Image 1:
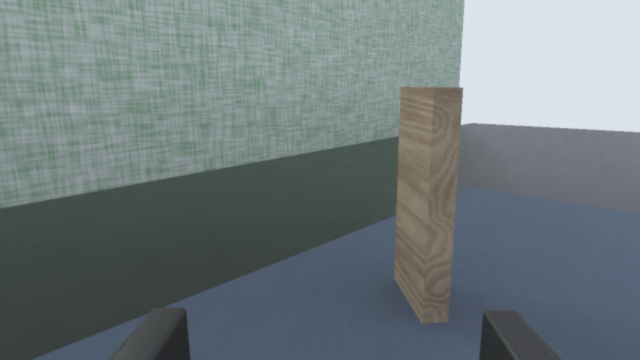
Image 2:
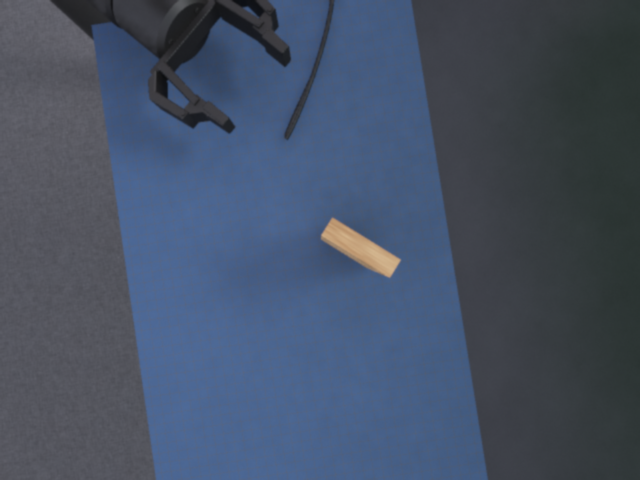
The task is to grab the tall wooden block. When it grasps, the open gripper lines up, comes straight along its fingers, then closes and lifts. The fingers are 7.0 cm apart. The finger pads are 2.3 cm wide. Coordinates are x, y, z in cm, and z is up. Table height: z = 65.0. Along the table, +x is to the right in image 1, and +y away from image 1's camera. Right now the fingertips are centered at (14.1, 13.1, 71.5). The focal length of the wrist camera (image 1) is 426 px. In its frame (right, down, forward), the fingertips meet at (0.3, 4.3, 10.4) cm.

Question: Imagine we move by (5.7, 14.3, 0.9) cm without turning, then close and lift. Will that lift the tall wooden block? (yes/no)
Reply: yes

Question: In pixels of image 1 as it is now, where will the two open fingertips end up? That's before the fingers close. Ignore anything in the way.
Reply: (364, 184) and (488, 184)

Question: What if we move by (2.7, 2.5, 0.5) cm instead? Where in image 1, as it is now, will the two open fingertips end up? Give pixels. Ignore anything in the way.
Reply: (304, 289) and (540, 291)

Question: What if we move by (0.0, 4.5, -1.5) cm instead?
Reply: (231, 313) and (428, 315)

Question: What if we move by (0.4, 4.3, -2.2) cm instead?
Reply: (242, 336) and (441, 338)

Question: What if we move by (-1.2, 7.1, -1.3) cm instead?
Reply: (214, 277) and (383, 278)

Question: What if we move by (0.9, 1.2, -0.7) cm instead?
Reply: (238, 351) and (493, 354)

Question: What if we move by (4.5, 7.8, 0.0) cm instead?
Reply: (351, 239) and (518, 240)

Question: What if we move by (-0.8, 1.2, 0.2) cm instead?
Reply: (174, 320) and (431, 322)
